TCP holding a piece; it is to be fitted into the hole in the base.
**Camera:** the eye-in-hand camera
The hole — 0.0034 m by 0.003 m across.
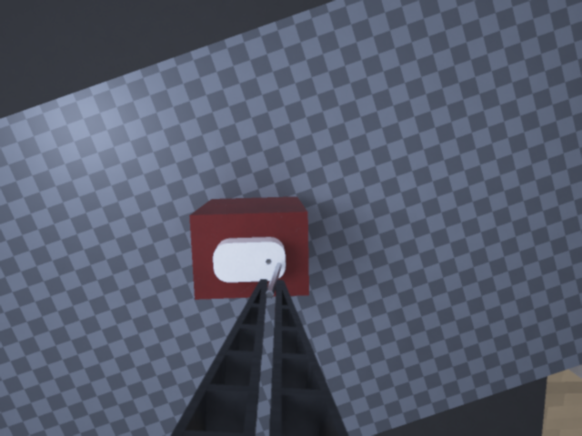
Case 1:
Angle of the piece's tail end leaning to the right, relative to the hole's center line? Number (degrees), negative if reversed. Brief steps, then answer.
Tip at x=279, y=265
50 mm back along its center line: x=270, y=291
If it were straight, that would be at x=282, y=301
The difference has a component of 11.2 px to the left
At about 2.69 px/mm, that's 11.2 / 2.69 = 4.2 mm
Its tail end leans asin(4.2 / 50) = 5° that way, so its tip points to the right
Answer: -5
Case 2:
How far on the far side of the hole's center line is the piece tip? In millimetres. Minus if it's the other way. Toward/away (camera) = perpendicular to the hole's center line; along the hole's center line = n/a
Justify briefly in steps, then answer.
Tip at x=279, y=265, hole at x=268, y=261
Gap along the axis ≈ 2.0 mm
Pushed straight in, it lands at x=279, y=264
Its miss has a component of 2.9 px further from the camera
Scale that way ≈ 1.93 px/mm
Offset = 2.9 / 1.93 = 1.5 mm
Answer: 1.5
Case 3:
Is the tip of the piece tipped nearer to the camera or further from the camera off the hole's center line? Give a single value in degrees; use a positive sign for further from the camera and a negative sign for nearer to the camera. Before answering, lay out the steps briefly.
If it were straight, the piece would be seen about 16° from end-on
It's seen about 12° from end-on
Its tail end leans 16 - 12 = 4° nearer to the camera, so its tip points further from the camera
Answer: 4
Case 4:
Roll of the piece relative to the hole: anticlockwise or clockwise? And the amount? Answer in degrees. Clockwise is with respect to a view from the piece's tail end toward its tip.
Unclear from this view: somewhere between 11° clockwise and 28° anticlockwise. A closer look or another angle would help.
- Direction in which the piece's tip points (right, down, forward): [0.05, -0.07, 1.00]
